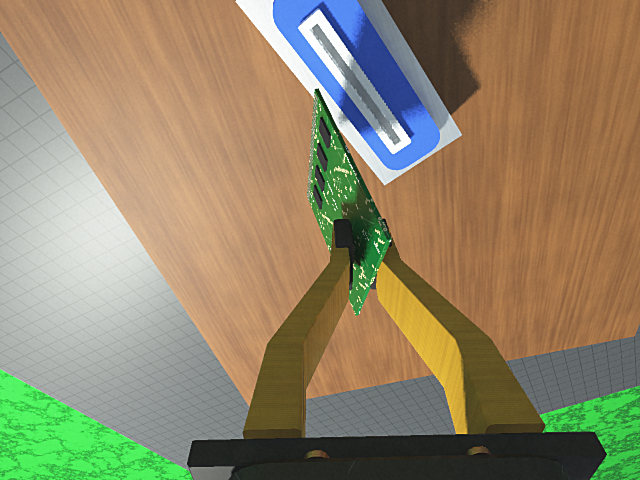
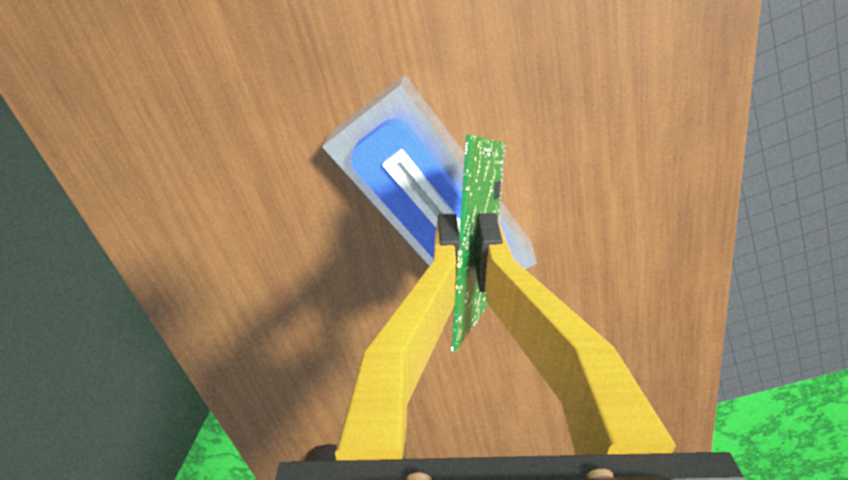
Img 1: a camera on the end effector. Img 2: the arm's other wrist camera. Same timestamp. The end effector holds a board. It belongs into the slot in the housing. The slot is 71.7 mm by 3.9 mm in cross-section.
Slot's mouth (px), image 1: x=360, y=90
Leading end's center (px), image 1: x=311, y=150
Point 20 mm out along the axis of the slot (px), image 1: x=366, y=107
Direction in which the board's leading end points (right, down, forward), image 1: [-0.34, -0.84, 0.43]
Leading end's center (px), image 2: x=497, y=222
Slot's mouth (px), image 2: x=440, y=216
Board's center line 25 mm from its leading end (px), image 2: x=486, y=230
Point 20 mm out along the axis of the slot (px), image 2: x=440, y=236
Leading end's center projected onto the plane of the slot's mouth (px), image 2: x=491, y=192
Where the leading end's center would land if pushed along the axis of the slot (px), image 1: x=308, y=120

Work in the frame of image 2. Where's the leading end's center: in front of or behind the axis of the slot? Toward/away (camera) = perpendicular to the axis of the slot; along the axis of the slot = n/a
In front

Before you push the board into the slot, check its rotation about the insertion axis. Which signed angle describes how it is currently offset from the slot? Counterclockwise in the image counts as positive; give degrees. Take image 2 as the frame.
-37°

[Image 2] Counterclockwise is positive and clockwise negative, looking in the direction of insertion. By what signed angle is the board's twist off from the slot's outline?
-37°

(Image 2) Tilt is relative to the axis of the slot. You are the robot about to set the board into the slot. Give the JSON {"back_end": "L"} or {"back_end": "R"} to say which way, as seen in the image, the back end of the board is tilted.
{"back_end": "L"}

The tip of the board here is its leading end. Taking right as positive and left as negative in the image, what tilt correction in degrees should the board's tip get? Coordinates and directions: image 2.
-14°

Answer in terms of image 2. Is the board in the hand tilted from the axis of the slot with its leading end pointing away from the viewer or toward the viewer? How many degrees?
23° away

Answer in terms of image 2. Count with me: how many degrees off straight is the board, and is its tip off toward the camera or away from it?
23 degrees, away from the camera.
